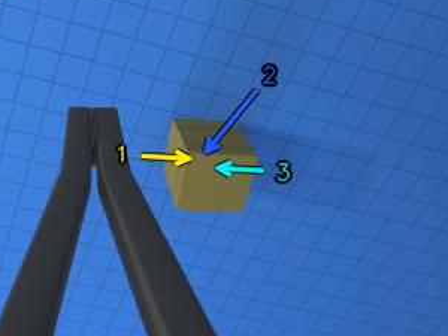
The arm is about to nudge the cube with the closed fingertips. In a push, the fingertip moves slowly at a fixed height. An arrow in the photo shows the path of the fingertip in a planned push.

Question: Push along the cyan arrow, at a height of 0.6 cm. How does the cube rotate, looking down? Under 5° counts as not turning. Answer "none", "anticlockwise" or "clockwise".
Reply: clockwise
